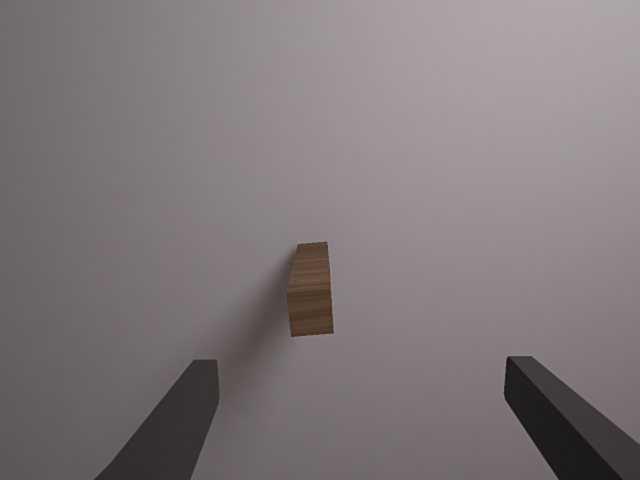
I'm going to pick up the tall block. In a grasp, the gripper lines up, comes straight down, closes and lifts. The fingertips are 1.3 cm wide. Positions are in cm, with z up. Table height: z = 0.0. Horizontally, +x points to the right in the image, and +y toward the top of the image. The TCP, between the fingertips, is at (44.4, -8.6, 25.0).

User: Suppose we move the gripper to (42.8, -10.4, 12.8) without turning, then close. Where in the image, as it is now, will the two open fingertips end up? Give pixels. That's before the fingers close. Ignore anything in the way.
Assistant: (240, 294) and (385, 292)

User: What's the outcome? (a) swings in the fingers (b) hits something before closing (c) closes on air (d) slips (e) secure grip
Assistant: c
